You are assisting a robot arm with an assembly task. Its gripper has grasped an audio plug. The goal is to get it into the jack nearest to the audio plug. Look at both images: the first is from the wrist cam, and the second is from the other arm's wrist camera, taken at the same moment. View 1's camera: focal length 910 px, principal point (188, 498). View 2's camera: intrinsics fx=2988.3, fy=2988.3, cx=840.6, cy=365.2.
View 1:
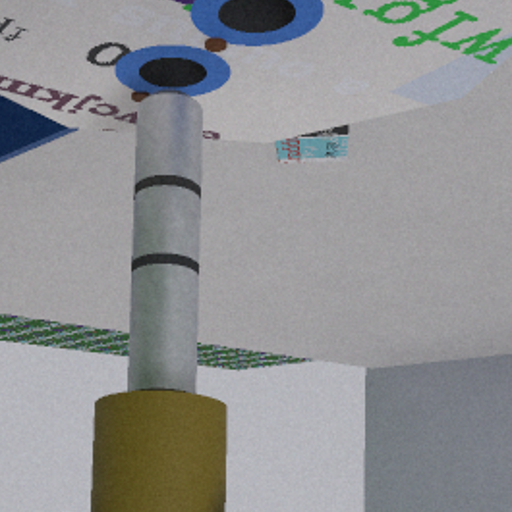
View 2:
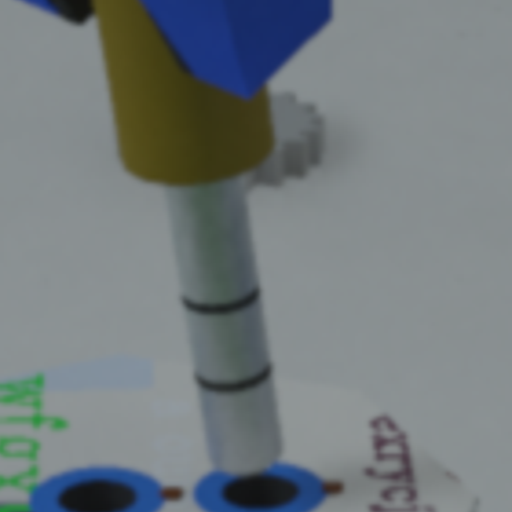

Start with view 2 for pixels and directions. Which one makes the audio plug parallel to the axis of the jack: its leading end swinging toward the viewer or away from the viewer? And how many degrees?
6° toward

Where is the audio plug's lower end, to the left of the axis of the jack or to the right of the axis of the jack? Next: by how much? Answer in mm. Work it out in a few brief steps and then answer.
Leading end at (247, 461), jack at (260, 492)
Gap along the axis ≈ 3.5 mm
Pushed straight in, it lands at (248, 497)
Its miss has a component of 12.1 px to the left
Scale that way ≈ 11.95 px/mm
Offset = 12.1 / 11.95 = 1.0 mm
Answer: 1.0 mm left

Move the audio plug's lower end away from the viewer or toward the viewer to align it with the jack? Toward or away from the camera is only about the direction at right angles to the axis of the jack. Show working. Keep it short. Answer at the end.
View 2: leading end at (247, 461), jack at (260, 492)
View 1: leading end at (170, 102), jack at (172, 72)
Let g be the gap along the axis, d the offset away from view 2's camera, and s the offset to the right in view 2
s ≈ -1.0 mm
In view 2 it looks 2.6 mm out along the axis: 0.88 g + 0.48 d = 2.6
In view 1 it looks -0.2 mm across the axis (right is positive): 0.84 d - 0.55 s = -0.2
Solving: g = 3.4 mm, d = -0.9 mm
Answer: Away

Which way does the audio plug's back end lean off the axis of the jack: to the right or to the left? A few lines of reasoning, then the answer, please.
Leading end at (247, 461)
30 mm back along its center line: (198, 148)
If it were straight, that would be at (241, 131)
The difference has a component of 43.4 px to the left
At about 12.81 px/mm, that's 43.4 / 12.81 = 3.4 mm
Its back end leans asin(3.4 / 30) = 7° that way, so its leading end points to the right
Answer: Left
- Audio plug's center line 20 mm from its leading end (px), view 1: (164, 302)
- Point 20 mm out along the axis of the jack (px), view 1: (170, 277)
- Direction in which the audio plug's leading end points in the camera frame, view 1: [0.03, -0.99, 0.13]
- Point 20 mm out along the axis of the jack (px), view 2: (256, 279)
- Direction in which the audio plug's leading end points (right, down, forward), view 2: [0.02, 0.84, 0.54]
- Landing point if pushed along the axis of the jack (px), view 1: (170, 66)
